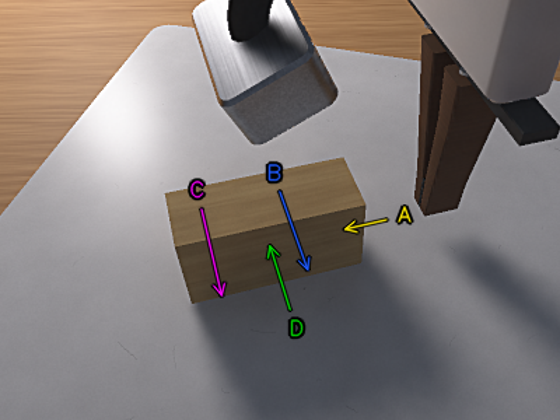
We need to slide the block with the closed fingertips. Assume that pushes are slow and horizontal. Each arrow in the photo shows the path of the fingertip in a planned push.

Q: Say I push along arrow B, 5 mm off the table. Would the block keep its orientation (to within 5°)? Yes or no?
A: No
